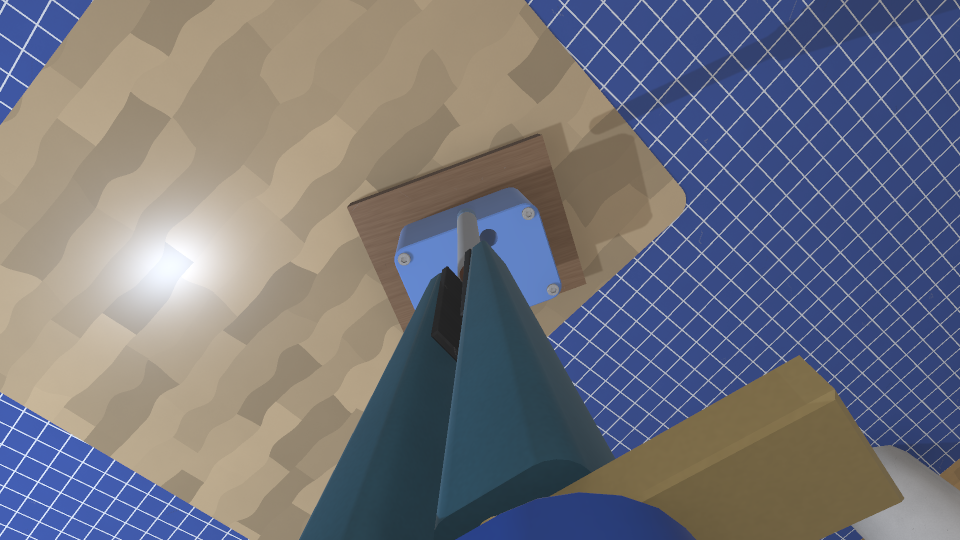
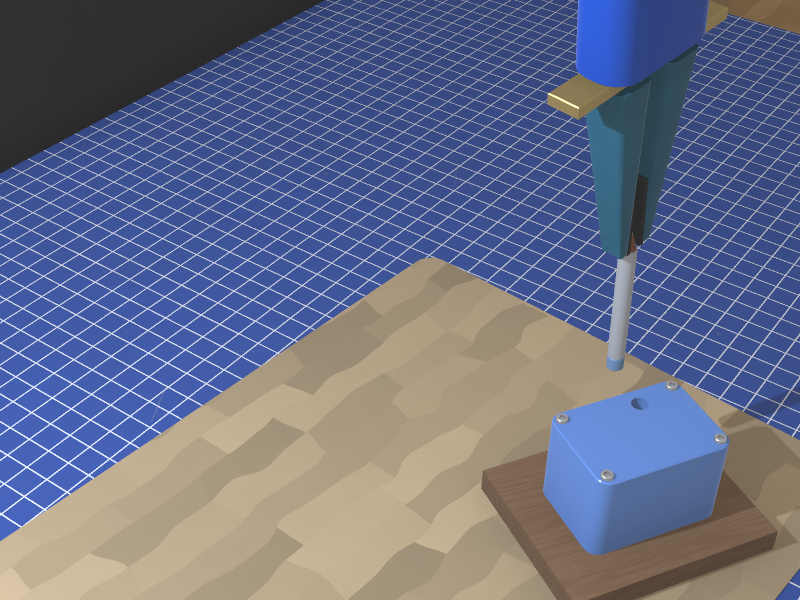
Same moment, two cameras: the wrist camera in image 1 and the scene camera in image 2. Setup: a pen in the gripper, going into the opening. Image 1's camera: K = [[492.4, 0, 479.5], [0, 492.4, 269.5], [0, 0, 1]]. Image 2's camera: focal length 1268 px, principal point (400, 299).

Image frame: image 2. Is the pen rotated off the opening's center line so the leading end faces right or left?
right
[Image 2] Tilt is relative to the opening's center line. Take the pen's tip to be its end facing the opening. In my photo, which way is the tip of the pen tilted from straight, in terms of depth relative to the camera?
Away from the camera
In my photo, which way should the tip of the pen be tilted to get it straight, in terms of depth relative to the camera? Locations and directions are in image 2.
Toward the camera
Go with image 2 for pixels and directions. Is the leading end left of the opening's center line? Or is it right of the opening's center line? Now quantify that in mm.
left, 16 mm
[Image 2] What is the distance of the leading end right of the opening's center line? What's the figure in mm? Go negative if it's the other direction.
-16
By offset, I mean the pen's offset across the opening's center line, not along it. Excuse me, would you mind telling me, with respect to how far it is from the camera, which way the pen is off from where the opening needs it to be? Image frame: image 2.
Too far from the camera
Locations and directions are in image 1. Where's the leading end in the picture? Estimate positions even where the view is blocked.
(466, 217)
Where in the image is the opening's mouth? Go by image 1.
(488, 237)
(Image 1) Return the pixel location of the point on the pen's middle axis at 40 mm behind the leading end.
(468, 242)
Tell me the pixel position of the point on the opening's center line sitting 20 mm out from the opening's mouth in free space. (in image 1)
(493, 248)
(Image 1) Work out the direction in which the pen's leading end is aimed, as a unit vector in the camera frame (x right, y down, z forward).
[-0.05, -0.34, 0.94]
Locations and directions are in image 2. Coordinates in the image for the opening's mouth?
(639, 403)
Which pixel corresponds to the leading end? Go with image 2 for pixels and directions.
(614, 366)
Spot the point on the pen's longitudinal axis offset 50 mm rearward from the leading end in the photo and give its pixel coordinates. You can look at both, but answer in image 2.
(623, 290)
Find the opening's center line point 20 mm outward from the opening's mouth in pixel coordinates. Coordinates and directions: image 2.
(645, 373)
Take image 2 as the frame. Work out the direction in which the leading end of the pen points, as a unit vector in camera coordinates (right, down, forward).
[0.02, 0.78, 0.63]
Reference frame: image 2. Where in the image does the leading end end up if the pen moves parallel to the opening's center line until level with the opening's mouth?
(611, 386)
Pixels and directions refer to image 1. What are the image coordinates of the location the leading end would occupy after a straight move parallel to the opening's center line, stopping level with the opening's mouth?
(464, 211)
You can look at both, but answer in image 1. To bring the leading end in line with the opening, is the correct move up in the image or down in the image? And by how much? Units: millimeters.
down, 14 mm
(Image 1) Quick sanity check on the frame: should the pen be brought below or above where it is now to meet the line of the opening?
Below
